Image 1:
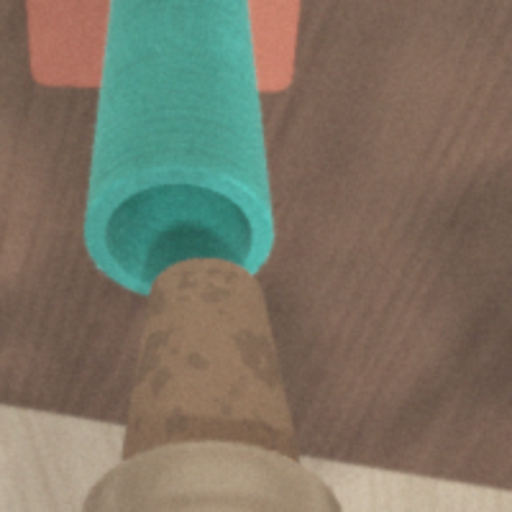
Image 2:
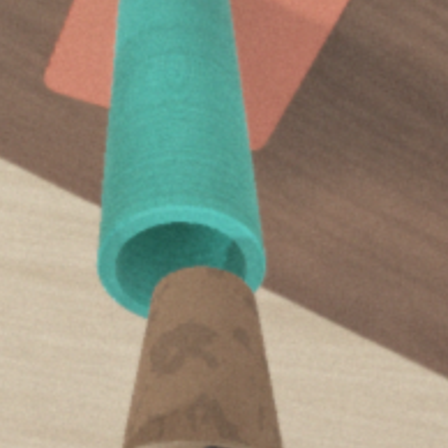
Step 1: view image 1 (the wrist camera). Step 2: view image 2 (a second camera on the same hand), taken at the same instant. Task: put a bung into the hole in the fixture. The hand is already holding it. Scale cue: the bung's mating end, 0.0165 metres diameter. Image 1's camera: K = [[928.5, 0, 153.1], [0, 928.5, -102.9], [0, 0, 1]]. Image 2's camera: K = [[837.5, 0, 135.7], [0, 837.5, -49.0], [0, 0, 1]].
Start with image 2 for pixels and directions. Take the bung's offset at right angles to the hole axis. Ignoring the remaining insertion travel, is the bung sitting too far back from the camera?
No.

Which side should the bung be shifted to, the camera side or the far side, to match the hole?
The far side, 2.2 mm.

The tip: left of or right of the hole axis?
right

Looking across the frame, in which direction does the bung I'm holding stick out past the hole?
To the right.

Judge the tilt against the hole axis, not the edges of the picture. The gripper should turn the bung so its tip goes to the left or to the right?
So the tip goes to the left.

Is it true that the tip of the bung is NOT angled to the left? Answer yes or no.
yes

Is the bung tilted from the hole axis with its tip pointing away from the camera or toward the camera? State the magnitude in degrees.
away, 1 degree
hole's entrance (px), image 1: (178, 238)
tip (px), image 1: (206, 300)
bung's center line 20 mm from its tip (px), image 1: (210, 478)
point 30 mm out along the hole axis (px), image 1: (177, 506)
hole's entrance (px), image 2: (180, 269)
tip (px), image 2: (203, 304)
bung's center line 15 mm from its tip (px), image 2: (202, 421)
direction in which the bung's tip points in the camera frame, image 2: [0.08, -0.46, 0.88]
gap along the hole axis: 7.2 mm
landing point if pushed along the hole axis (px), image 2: (201, 257)
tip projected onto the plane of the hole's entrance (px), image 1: (204, 248)
